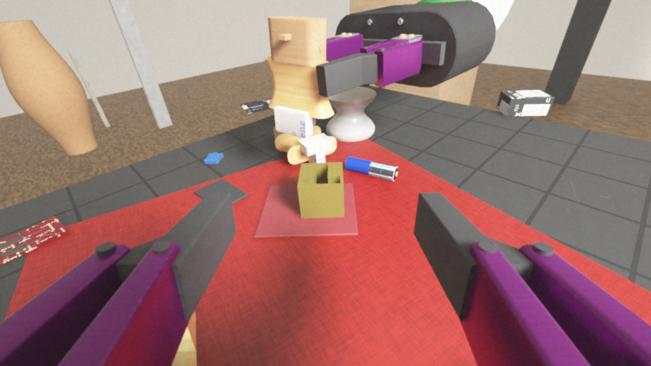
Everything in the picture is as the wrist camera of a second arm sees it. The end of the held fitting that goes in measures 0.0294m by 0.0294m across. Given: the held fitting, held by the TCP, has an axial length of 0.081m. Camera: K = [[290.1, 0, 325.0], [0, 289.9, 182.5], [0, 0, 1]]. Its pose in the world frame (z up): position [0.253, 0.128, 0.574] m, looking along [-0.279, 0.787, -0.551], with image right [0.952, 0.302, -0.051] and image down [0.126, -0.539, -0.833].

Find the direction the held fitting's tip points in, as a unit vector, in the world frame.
[-0.06, -0.02, -1.00]
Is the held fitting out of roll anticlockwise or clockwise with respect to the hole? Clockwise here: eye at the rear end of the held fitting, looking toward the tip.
Clockwise
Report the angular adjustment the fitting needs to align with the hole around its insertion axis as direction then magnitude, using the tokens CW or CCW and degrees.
CCW 29
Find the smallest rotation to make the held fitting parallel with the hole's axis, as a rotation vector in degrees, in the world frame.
[1, -3, 0]
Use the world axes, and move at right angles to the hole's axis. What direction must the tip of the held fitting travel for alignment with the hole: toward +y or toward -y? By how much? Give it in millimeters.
-y, 24 mm
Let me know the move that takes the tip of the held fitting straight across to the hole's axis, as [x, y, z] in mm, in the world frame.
[24.2, -24.3, 0.0]
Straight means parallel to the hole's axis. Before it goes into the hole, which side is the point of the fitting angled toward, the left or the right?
It's angled toward the left.
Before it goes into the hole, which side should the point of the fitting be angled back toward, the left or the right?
It should be angled back toward the right.
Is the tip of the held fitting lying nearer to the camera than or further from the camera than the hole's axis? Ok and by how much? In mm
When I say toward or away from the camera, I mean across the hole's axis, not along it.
Further, 32 mm
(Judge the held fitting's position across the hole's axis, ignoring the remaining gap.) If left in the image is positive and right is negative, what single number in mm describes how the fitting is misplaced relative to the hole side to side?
+13 mm
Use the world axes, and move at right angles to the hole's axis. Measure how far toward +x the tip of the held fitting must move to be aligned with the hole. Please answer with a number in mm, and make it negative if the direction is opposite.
24
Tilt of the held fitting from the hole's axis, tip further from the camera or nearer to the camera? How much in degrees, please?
0°
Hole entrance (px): [321, 173]
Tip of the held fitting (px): [301, 129]
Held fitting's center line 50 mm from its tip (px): [298, 66]
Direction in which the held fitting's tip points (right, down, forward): [-0.01, 0.84, 0.55]
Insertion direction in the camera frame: [0.05, 0.83, 0.55]
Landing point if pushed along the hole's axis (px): [303, 156]
